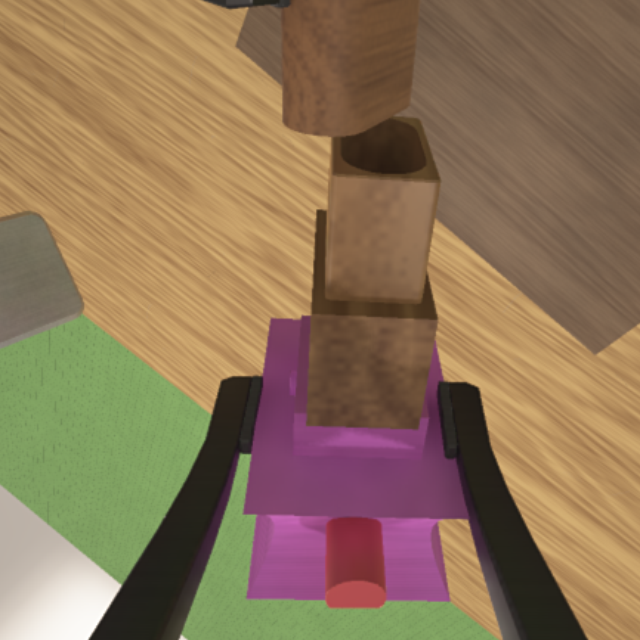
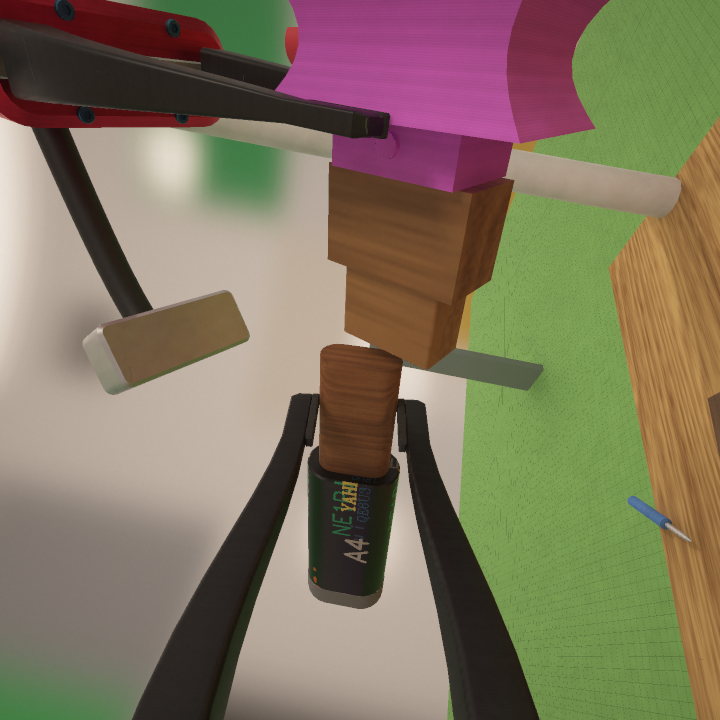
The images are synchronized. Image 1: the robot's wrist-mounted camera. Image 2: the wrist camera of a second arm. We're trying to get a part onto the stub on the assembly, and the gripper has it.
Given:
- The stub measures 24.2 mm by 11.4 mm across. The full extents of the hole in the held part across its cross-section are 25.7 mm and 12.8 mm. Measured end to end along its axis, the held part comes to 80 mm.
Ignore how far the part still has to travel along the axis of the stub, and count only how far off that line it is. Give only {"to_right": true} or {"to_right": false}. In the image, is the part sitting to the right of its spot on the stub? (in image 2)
{"to_right": true}
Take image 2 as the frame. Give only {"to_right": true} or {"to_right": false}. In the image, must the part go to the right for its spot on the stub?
{"to_right": false}
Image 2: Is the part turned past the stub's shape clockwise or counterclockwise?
clockwise
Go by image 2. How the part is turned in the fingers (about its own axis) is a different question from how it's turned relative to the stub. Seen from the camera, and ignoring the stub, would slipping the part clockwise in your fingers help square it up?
No
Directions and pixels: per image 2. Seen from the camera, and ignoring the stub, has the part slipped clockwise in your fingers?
Yes
